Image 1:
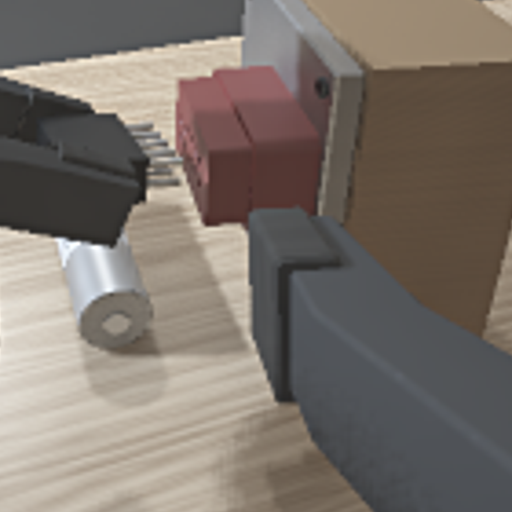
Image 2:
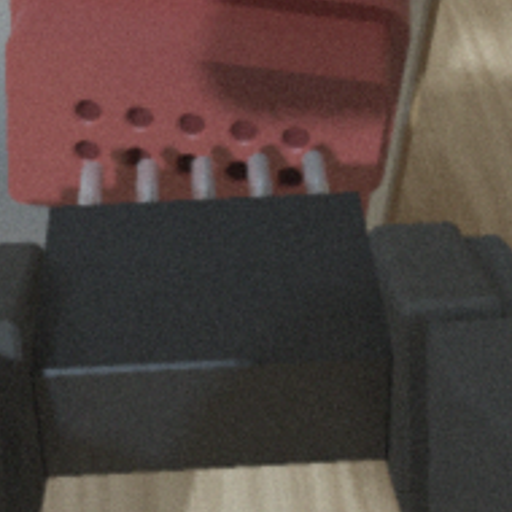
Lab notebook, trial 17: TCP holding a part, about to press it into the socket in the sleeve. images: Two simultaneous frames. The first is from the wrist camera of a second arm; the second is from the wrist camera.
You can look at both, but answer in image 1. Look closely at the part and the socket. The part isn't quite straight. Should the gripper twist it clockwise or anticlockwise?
clockwise
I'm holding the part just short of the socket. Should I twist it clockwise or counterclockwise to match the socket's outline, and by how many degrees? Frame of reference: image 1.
Clockwise, 6 degrees.
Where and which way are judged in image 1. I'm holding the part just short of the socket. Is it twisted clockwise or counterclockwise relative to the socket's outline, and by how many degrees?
Counterclockwise, 6 degrees.
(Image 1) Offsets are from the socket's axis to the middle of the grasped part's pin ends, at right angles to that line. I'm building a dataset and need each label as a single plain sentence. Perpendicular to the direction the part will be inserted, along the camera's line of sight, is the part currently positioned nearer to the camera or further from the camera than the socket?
It is positioned nearer to the camera.
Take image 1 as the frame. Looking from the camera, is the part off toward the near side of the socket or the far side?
Near side
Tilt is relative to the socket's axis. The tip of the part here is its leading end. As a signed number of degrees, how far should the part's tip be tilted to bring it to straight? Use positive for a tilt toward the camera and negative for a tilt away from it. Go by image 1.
+10°
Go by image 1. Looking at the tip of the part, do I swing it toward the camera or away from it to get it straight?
Toward
